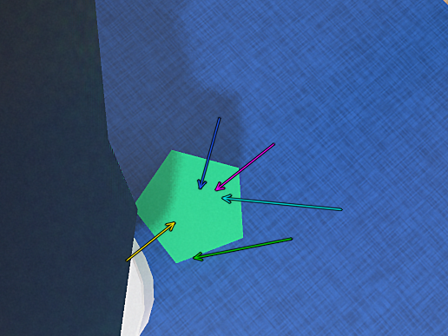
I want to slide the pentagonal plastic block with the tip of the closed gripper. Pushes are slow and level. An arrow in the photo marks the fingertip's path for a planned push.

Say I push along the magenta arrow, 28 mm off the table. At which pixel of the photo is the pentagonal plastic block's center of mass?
(192, 211)

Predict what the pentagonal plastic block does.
It slides along with almost no turn.
